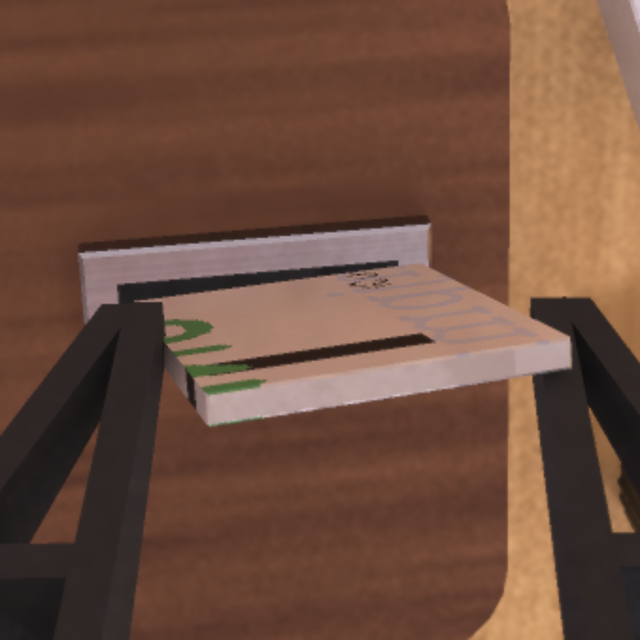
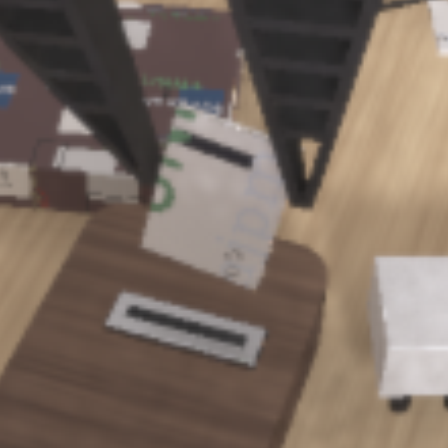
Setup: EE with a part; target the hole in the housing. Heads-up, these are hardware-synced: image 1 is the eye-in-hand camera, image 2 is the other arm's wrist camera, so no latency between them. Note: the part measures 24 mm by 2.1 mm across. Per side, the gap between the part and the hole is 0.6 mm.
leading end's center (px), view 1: [280, 294]
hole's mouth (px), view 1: [260, 288]
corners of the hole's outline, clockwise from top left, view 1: [116, 284], [398, 260], [399, 292], [119, 317]
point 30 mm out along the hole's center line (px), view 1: [295, 462]
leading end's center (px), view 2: [199, 266]
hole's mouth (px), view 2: [186, 325]
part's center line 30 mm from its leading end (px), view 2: [237, 136]
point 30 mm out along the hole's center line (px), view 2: [187, 219]
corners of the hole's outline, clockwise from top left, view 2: [129, 304], [248, 336], [244, 347], [124, 315]
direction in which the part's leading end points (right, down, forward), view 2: [-0.21, 0.81, 0.54]
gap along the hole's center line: 1.2 cm
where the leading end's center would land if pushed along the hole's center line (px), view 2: [198, 308]
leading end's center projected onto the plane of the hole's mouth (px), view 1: [267, 234]
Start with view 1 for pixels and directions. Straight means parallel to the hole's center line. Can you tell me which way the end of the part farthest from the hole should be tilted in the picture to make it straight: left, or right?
Left
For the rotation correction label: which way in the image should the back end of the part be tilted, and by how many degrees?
Left, 10.4°
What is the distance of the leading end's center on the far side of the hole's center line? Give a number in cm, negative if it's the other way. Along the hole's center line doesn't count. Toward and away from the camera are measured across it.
-0.5
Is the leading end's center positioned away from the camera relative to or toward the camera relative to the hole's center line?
toward
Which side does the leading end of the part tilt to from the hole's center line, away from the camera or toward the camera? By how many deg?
away, 13.1°
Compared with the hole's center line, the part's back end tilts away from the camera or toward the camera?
toward
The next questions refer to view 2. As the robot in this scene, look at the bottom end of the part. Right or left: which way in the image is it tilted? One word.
left
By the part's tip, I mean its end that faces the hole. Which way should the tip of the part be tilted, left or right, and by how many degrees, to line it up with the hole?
Right, 12.5 degrees
